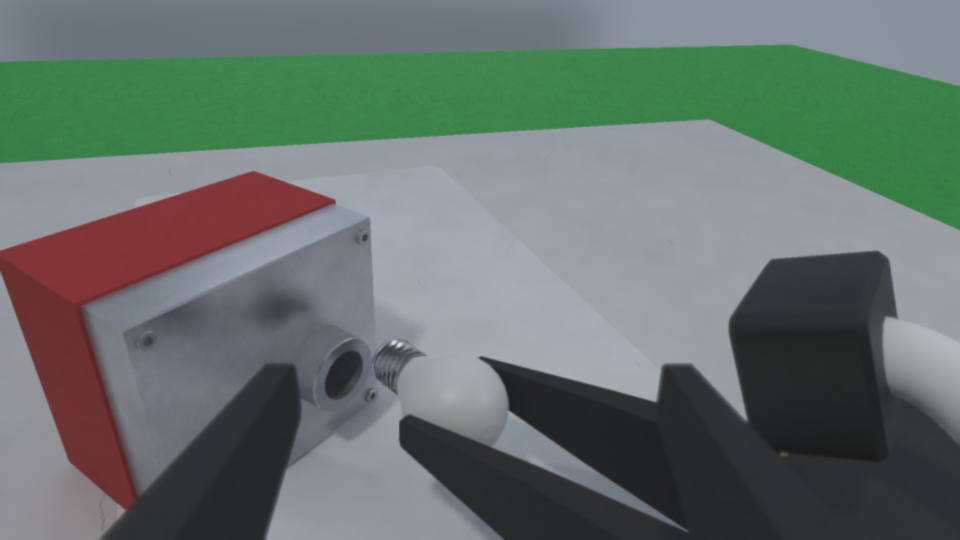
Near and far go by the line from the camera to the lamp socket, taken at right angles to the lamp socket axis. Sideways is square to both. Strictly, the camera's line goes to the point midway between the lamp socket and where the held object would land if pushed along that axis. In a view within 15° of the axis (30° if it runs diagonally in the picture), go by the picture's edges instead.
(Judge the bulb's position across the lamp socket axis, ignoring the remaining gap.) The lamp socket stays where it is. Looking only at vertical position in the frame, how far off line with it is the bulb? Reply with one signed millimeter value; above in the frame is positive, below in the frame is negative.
+12 mm

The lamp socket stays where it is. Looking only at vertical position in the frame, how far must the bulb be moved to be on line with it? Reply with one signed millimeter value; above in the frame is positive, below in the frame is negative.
-12 mm

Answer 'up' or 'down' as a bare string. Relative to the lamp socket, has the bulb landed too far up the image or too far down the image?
up

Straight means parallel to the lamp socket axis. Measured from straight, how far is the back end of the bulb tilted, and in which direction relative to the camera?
15°, toward the camera

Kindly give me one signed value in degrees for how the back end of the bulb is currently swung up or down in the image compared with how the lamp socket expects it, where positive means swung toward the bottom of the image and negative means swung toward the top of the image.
+7°

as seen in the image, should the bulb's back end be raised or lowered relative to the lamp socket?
it should be raised.

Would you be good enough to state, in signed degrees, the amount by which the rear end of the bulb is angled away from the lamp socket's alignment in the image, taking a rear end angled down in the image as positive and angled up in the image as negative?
+7°

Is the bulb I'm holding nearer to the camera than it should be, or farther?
It's farther than it should be.

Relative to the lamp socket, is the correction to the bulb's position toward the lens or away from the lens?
Toward the lens

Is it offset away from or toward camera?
Away
